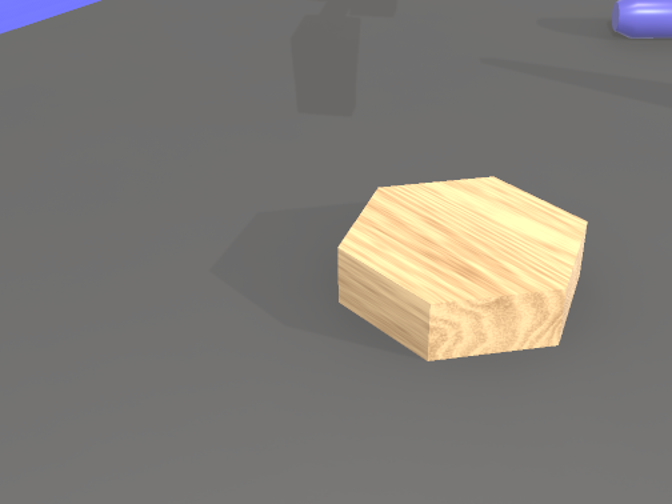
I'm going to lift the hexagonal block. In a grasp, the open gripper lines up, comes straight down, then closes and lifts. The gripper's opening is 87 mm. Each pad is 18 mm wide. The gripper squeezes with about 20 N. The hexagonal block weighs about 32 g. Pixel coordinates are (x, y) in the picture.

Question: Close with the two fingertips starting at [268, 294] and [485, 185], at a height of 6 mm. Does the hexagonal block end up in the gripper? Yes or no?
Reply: No
